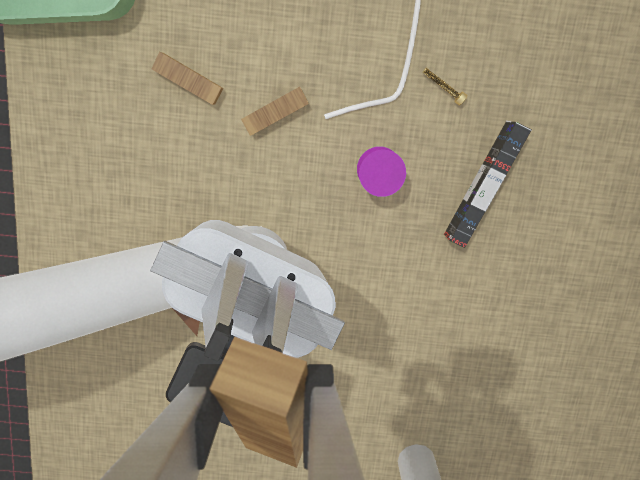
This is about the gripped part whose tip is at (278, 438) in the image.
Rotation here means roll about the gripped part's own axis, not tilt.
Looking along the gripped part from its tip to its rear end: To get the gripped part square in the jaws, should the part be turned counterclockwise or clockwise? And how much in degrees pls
20° clockwise
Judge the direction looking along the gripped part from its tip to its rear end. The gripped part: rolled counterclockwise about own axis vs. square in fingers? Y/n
yes
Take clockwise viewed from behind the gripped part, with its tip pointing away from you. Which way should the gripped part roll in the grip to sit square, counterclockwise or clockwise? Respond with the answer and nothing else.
counterclockwise
